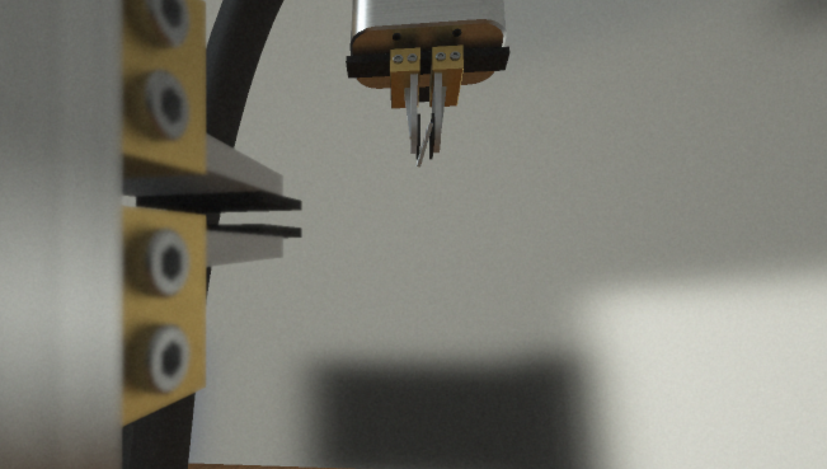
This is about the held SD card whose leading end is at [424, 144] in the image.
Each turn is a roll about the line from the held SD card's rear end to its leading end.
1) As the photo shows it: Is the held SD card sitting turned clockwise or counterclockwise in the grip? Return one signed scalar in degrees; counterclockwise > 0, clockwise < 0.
-15

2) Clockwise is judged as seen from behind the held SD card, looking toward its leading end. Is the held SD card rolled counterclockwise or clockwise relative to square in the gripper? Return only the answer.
counterclockwise

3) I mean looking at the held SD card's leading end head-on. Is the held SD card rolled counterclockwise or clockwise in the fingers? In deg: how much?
15 degrees clockwise

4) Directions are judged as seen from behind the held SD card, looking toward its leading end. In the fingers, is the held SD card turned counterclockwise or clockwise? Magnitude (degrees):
15 degrees counterclockwise
